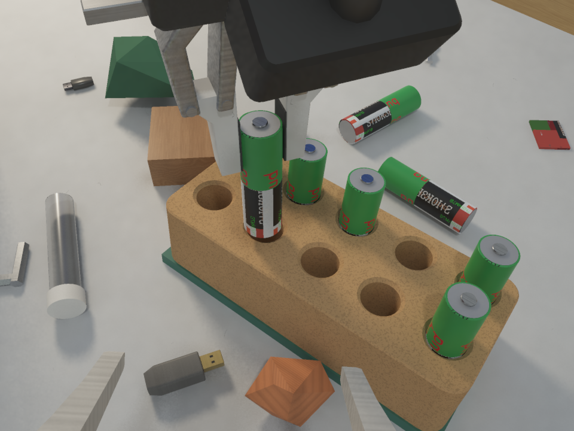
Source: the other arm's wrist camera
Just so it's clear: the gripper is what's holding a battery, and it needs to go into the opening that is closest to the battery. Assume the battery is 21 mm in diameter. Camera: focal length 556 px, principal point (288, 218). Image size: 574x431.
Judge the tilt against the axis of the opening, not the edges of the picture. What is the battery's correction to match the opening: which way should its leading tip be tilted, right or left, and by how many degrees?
Left, 4 degrees

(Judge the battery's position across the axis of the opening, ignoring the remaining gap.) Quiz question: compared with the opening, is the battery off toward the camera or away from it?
Toward it

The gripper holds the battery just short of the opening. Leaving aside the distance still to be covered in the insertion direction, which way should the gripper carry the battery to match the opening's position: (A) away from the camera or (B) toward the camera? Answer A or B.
A

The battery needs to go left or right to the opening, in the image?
Right

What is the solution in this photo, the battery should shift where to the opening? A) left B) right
B
